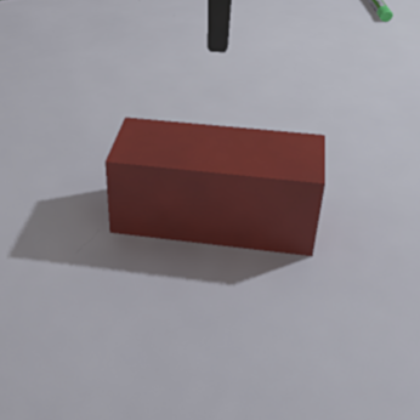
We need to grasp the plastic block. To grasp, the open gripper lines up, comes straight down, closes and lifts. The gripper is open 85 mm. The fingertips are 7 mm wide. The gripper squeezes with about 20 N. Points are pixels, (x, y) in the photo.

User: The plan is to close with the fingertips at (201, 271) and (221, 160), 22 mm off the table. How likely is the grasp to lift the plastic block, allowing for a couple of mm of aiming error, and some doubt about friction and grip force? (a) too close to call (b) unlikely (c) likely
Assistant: a
